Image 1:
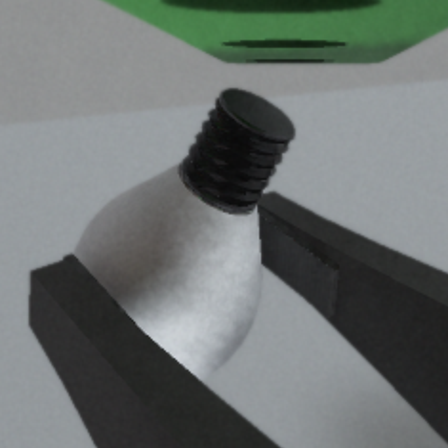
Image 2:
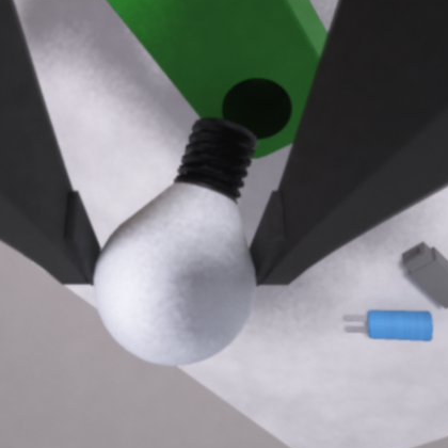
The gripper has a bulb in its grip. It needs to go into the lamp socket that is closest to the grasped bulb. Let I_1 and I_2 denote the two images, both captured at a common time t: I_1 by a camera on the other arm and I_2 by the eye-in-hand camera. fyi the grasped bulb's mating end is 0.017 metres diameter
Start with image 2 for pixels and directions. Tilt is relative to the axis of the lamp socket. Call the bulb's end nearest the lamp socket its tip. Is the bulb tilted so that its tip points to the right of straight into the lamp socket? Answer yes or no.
yes
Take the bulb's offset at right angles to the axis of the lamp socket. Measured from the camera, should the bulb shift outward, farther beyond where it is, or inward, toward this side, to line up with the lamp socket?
Inward
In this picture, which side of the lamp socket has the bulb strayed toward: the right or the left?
It has strayed toward the left.
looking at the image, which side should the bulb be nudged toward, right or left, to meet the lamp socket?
right
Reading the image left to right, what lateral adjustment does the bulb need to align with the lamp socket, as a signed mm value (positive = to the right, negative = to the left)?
+6.5 mm
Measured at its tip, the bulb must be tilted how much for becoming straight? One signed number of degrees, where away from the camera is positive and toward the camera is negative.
+33°
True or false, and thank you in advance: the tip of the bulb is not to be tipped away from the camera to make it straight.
False
